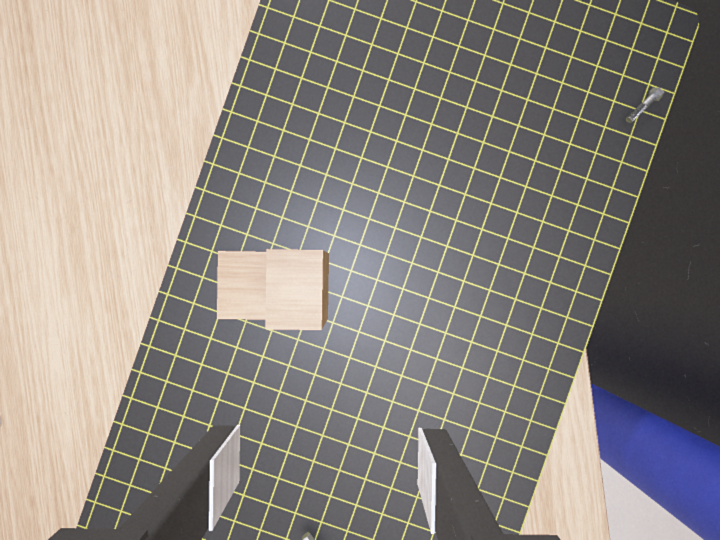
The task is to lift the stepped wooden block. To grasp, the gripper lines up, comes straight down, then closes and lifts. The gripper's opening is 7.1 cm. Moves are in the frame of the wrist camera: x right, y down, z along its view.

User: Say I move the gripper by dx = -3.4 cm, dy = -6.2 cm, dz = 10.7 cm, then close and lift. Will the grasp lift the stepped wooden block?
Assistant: No
